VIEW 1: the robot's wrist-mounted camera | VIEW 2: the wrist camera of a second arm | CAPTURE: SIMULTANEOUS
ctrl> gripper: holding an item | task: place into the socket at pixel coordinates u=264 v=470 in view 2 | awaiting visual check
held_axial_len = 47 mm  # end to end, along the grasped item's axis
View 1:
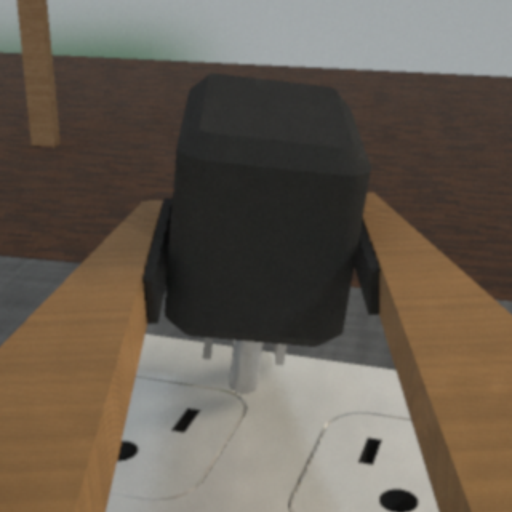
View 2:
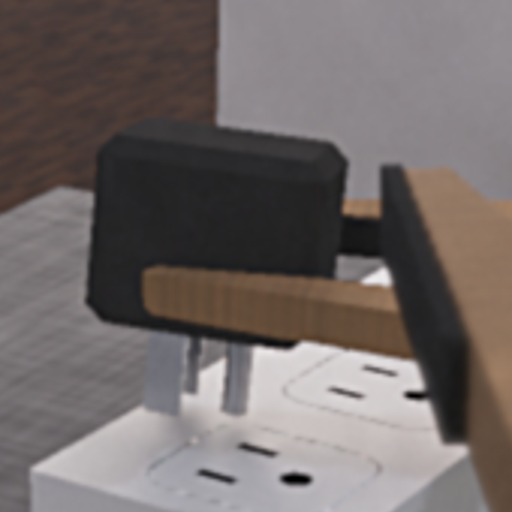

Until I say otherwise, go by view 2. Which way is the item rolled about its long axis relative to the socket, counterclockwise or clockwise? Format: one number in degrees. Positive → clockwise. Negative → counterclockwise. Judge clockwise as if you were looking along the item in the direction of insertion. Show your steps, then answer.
Across its tip, its midline runs from [153, 400] to [247, 415]
Matched to the socket, that would run from [160, 396] to [241, 419]
So it's rolled about 19° counterclockwise
Answer: -19
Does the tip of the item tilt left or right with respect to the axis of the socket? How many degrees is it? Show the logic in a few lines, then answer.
Tip at [200, 407]
30 mm back along its center line: [217, 236]
If it were straight, that would be at [203, 240]
The difference has a component of 13.3 px right
At about 6.04 px/mm, that's 13.3 / 6.04 = 2.2 mm
Its back end leans asin(2.2 / 30) = 4° that way, so its tip points left
Answer: 4° left
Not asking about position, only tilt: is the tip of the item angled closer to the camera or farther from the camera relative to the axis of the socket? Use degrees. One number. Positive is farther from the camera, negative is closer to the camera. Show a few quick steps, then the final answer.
Tip at [200, 407]
30 mm back along its center line: [217, 236]
If it were straight, that would be at [203, 240]
The difference has a component of 5.8 px farther from the camera
At about 1.9 px/mm, that's 5.8 / 1.9 = 3.1 mm
Its back end leans asin(3.1 / 30) = 6° that way, so its tip points closer to the camera
Answer: -6
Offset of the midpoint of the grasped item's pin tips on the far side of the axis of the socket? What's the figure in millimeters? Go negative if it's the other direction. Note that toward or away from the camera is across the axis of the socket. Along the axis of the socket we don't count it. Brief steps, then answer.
View 2: tip at [200, 407], socket at [264, 470]
View 1: tip at [243, 369], socket at [136, 430]
Let g be the gap along the axis, d the offset away from view 2's camera, and s the offset to the right in view 2
s ≈ -11.0 mm
In view 2 it looks 10.3 mm out along the axis: 0.91 g + 0.42 d + 0.01 s = 10.3
In view 1 it looks 18.7 mm across the axis (right is positive): 1.0 d + 0.08 s = 18.7
Solving: g = 2.4 mm, d = 19.6 mm
Answer: +19.6
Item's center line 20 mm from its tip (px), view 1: [255, 265]
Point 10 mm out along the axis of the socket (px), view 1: [132, 375]
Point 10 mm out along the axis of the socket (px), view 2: [266, 413]
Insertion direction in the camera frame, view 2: [-0.03, 0.93, 0.37]
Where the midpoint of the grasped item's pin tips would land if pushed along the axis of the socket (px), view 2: [199, 420]
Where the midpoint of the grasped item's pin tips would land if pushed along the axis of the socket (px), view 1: [243, 381]
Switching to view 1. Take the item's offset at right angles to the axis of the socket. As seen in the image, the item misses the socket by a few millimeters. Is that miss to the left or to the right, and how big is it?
To the right, 17.8 mm
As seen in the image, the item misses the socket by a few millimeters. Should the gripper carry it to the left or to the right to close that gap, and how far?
To the left, 17.8 mm
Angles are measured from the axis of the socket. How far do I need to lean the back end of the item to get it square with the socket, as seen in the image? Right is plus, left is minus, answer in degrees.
-6°
